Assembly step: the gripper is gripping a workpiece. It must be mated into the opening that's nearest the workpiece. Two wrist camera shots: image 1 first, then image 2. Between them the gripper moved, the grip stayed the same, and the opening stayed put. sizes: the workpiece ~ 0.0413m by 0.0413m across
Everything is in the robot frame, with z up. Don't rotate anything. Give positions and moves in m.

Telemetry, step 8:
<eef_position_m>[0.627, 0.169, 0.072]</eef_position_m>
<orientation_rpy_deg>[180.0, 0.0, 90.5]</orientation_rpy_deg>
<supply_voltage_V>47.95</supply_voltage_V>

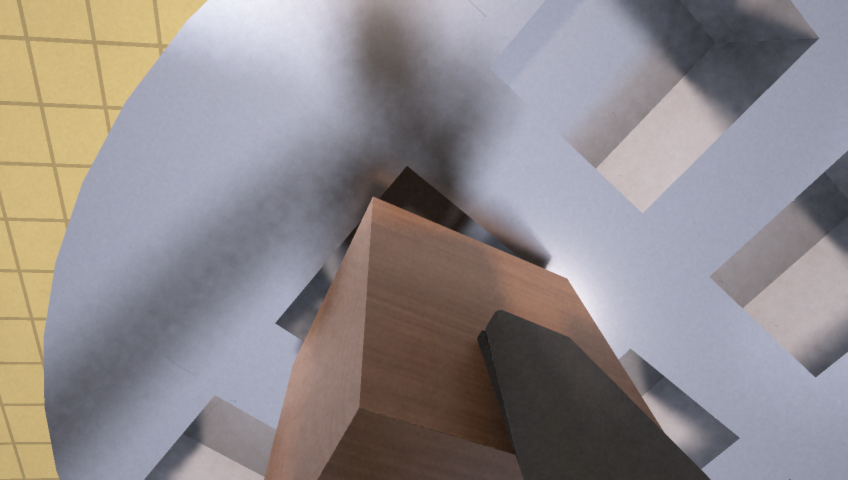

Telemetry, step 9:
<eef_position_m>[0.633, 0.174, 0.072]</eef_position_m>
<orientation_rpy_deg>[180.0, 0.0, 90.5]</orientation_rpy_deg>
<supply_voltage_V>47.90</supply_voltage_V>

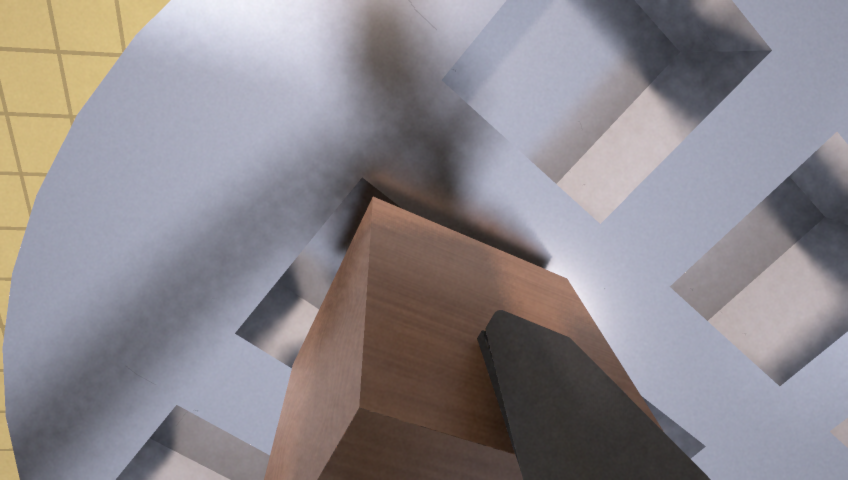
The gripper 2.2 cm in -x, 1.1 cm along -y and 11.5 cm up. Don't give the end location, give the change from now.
[-0.022, -0.011, 0.115]

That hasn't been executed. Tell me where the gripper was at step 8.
[0.627, 0.169, 0.072]
